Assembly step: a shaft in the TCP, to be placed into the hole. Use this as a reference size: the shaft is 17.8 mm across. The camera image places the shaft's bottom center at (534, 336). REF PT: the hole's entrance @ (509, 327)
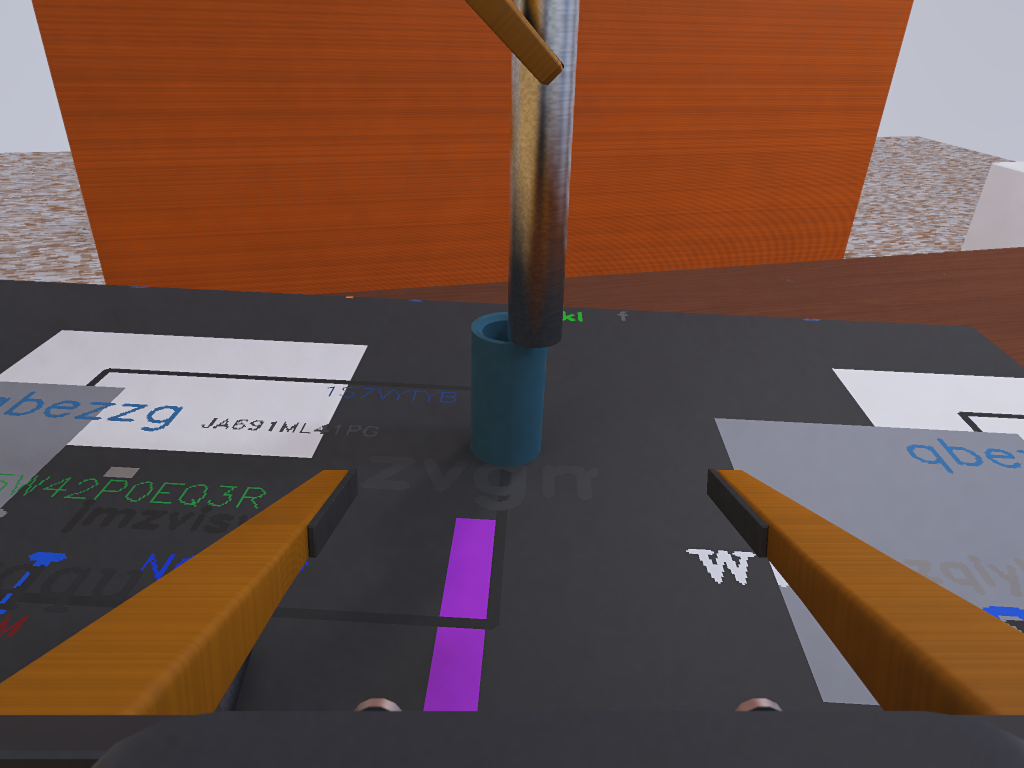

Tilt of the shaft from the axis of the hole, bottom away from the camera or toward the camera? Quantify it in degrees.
Toward, 0.4 degrees

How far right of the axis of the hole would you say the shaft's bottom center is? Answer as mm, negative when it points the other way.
8

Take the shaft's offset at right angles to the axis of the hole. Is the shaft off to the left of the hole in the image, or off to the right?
It's off to the right.

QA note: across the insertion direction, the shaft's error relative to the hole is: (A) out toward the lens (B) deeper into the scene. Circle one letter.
A

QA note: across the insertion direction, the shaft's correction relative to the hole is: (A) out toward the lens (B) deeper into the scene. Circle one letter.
B

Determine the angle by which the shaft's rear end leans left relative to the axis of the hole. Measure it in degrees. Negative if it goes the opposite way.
1.1
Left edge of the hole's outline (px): (482, 326)
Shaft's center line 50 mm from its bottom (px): (539, 180)
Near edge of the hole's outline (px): (508, 339)
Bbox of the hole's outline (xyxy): [482, 316, 537, 339]
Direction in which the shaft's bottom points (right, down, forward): [-0.02, 0.87, 0.48]
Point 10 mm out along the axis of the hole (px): (510, 300)
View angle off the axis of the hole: 65.2 degrees

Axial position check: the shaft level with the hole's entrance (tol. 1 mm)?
No
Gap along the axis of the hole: 3 mm
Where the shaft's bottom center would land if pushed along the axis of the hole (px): (534, 343)
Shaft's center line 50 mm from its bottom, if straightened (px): (542, 181)
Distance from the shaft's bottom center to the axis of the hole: 15 mm
